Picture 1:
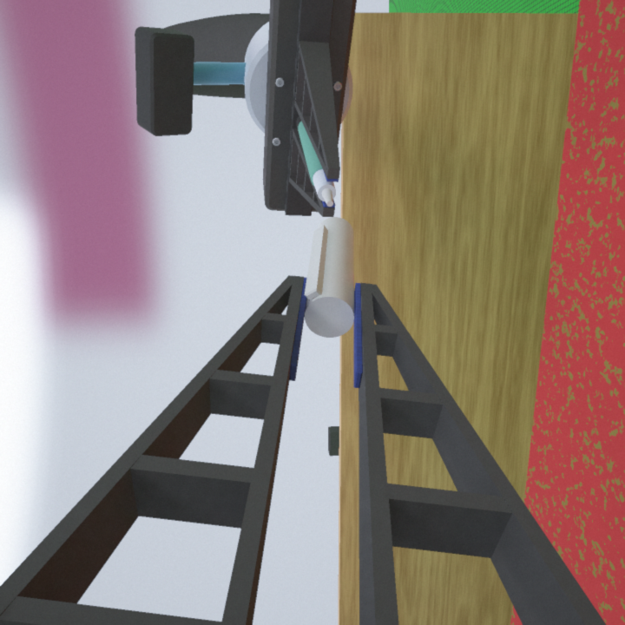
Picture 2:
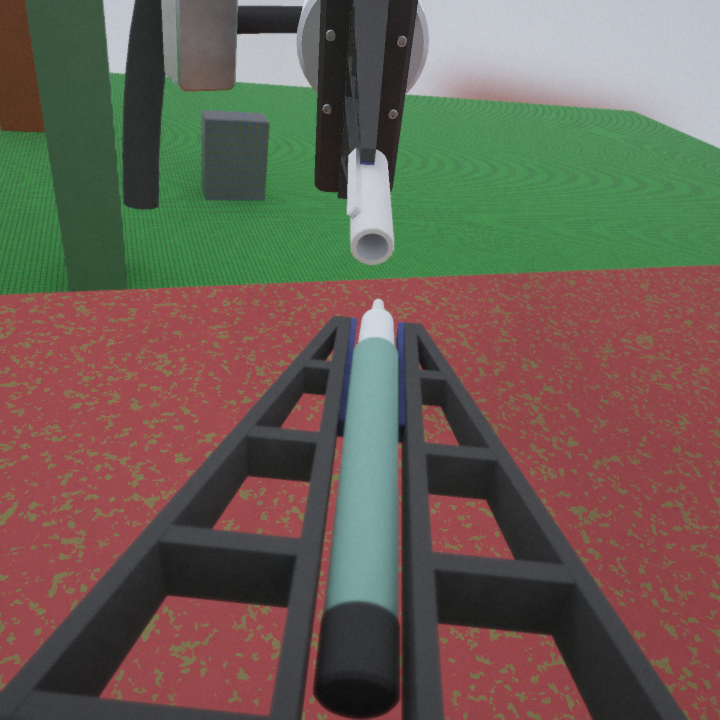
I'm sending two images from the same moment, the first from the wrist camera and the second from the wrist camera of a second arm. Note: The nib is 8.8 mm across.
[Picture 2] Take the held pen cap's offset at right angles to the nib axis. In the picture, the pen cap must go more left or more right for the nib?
More right
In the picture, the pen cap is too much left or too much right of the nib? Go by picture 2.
Too much left
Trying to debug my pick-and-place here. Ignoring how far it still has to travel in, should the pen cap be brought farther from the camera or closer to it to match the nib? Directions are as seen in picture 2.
Farther
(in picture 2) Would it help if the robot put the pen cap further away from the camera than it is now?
Yes
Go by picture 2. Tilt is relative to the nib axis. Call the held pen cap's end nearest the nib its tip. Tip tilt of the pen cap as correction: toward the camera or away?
As correction, the tip should be tilted 11° toward the camera.
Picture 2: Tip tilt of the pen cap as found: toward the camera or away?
As found, the tip is tilted 11° away from the camera.
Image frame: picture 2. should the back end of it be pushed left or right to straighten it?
right
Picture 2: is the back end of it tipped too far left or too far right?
left
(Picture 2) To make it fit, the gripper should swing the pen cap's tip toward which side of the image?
Left
